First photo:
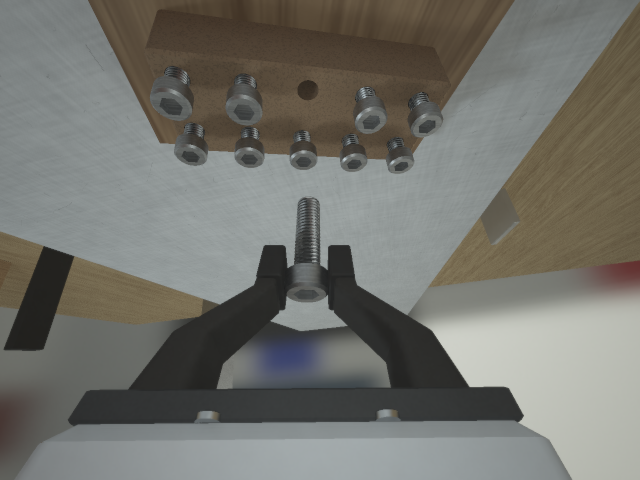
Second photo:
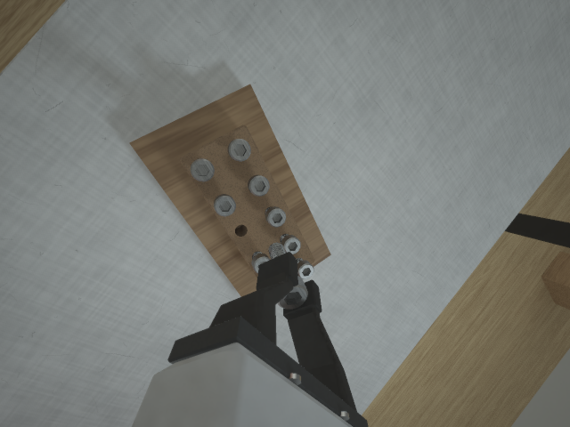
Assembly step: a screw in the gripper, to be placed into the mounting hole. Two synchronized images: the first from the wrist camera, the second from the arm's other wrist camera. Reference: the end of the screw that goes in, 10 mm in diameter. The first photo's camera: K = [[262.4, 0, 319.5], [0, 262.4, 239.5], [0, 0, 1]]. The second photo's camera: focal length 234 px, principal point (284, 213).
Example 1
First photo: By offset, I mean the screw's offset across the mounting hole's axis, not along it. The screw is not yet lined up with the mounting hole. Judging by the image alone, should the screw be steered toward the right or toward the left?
Toward the right
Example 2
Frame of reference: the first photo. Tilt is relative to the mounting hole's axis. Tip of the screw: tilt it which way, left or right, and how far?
4° to the left
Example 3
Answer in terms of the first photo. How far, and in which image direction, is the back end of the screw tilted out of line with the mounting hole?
4° to the left
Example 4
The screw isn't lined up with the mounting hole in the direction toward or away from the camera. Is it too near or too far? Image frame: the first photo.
Too far
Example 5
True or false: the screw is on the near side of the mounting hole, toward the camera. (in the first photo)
False
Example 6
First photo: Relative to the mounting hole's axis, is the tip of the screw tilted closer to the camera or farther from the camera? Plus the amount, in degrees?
11 degrees farther
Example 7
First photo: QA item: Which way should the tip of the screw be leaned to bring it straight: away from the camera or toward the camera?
The tip should be leaned 11° toward the camera.
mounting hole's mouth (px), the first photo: (307, 90)
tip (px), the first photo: (308, 203)
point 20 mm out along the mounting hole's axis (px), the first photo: (310, 119)
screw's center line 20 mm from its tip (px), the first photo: (307, 240)
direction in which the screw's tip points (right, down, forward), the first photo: [-0.01, -0.81, 0.59]
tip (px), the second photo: (275, 248)
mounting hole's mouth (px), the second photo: (241, 230)
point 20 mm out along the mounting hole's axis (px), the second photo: (245, 238)
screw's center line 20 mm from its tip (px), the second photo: (282, 268)
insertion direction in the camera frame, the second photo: [-0.34, -0.24, 0.91]
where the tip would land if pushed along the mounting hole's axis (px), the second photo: (255, 224)
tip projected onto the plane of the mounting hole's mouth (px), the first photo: (301, 113)
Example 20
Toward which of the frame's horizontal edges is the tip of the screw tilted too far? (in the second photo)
Toward the top edge
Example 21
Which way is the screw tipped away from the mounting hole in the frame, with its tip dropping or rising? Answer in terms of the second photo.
rising
